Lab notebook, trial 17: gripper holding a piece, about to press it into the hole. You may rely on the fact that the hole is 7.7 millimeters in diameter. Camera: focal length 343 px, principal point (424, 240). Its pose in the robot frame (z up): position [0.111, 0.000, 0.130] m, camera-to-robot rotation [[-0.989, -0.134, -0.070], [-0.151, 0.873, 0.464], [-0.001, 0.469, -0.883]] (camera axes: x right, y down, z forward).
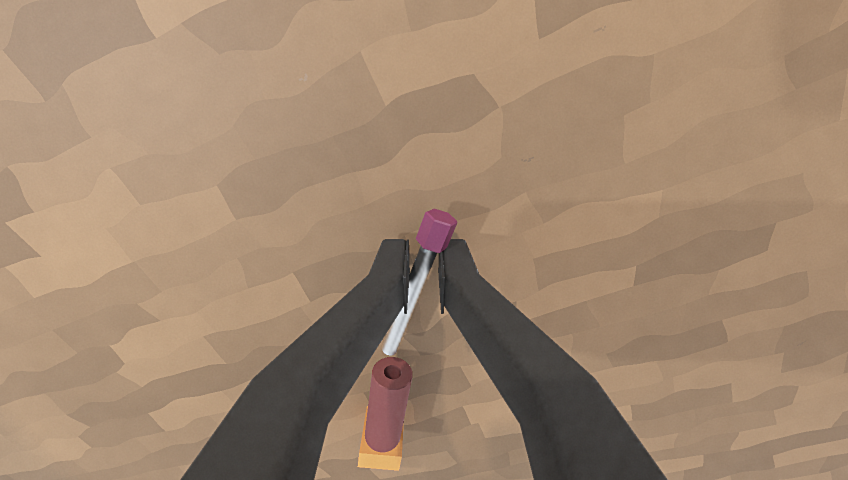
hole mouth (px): (392, 372)
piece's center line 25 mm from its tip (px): (405, 307)
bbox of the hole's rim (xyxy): [383, 365, 401, 379]
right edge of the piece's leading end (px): (394, 351)
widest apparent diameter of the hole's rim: 18 px
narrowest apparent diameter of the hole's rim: 14 px
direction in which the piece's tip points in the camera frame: [-0.32, 0.83, 0.46]
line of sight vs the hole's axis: 41°
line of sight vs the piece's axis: 44°
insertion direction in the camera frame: [-0.15, 0.87, 0.46]
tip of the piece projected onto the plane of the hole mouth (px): (386, 366)
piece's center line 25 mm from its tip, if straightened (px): (395, 304)
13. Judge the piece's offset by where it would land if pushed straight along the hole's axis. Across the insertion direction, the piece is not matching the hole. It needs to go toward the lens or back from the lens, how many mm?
Toward the lens, 2.3 mm.
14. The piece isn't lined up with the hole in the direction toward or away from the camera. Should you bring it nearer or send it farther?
Nearer
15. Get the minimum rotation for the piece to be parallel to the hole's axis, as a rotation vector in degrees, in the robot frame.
[1, 0, 10]
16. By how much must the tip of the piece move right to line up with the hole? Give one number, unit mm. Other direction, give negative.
3.0
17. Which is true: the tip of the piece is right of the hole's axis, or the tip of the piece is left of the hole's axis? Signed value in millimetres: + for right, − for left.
-3.0
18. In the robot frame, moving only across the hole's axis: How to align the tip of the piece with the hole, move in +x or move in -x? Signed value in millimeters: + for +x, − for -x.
-3.0
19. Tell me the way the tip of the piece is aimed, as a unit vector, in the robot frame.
[0.17, 0.98, -0.01]
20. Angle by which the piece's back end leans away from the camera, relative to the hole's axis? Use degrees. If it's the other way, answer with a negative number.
0
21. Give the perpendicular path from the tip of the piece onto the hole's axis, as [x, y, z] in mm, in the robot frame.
[-3.0, 0.0, 2.4]
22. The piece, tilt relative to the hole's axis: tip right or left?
left
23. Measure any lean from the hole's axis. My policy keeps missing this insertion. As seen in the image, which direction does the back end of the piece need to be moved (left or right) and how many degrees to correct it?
Left, 10 degrees
